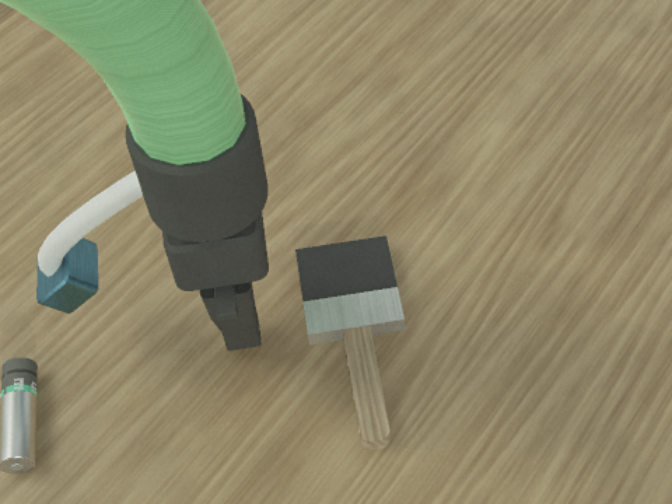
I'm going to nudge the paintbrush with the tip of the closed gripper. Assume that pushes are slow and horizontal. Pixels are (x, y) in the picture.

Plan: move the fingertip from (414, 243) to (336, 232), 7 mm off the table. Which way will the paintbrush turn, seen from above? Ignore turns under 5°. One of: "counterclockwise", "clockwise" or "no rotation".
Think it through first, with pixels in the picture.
In the picture, it goes mostly left.
The center of mass is at (354, 318).
The push's line passes above the center of mass.
Pushing left, above the center of mass, turns it counterclockwise.
Answer: counterclockwise
